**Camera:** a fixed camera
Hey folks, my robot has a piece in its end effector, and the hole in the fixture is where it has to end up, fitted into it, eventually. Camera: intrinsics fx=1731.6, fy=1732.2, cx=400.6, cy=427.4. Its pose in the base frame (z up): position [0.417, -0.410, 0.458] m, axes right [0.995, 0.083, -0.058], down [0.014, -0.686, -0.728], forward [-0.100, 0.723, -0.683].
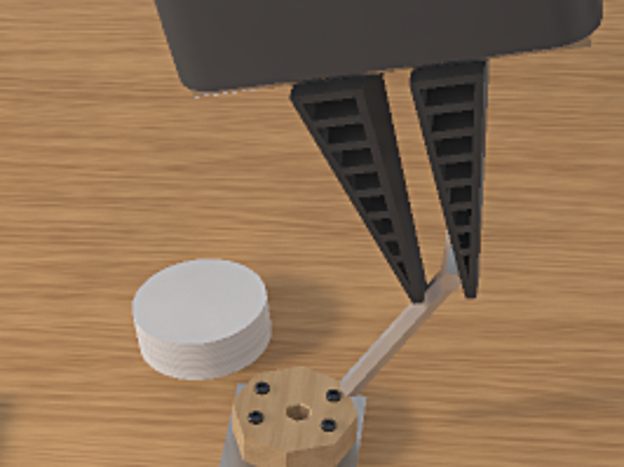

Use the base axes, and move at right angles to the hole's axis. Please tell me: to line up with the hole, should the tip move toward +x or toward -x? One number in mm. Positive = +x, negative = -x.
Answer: -17

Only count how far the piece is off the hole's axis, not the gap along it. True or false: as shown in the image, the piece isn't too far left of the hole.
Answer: True

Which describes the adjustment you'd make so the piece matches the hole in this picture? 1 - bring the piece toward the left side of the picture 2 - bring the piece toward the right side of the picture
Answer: 1

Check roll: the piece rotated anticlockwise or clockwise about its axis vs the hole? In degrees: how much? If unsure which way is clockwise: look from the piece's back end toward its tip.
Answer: Can't tell exactly from this view: probably between 6.0° clockwise and 30.0° anticlockwise. A closer look or another angle would help.

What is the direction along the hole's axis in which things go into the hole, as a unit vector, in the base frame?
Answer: [-0.12, 0.00, -0.99]

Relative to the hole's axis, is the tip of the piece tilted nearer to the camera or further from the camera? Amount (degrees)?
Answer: further, 5.3°

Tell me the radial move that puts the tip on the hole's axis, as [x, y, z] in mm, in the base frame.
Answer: [-16.7, -4.4, 2.1]

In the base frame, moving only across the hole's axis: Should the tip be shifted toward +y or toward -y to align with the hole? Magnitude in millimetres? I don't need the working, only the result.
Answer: -y, 4 mm

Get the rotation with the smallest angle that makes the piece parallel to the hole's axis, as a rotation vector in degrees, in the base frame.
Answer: [-2, -29, 0]

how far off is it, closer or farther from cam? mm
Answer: farther, 3 mm

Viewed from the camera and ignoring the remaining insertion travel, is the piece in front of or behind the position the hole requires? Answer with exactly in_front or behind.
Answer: behind

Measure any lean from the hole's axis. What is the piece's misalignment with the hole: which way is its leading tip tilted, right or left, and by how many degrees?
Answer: Left, 28.5 degrees

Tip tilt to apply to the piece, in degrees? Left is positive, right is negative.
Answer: -28.5°
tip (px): [347, 389]
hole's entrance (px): [298, 411]
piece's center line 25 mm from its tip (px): [384, 348]
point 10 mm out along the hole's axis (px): [299, 391]
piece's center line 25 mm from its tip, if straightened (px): [350, 336]
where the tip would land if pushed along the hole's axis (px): [346, 408]
